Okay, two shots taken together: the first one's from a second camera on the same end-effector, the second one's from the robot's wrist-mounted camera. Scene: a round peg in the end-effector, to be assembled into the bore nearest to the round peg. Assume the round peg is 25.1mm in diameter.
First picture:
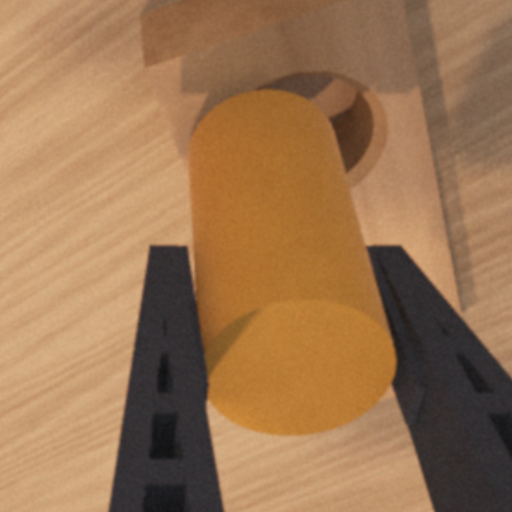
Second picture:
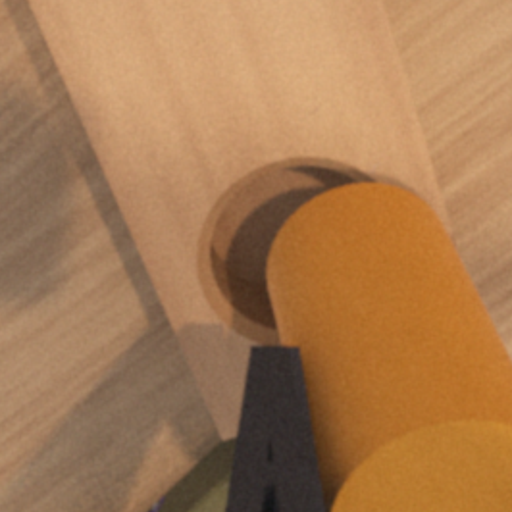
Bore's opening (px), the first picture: (301, 143)
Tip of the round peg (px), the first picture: (261, 155)
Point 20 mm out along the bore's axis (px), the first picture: (321, 219)
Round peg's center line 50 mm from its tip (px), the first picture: (294, 358)
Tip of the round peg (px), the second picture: (358, 266)
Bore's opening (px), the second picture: (301, 257)
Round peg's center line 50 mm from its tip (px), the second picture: (444, 502)
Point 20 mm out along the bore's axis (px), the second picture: (317, 323)
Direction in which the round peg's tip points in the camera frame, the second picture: [-0.05, -0.58, 0.81]
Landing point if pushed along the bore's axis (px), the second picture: (354, 257)
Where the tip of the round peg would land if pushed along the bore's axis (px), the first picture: (259, 143)
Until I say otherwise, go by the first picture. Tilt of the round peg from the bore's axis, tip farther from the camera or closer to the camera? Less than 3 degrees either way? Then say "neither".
Farther
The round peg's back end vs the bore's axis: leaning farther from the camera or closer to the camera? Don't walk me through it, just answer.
Closer
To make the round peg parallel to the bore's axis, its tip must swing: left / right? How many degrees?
Left, 1.4 degrees
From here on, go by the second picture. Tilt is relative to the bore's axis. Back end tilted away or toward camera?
away
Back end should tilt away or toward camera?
toward
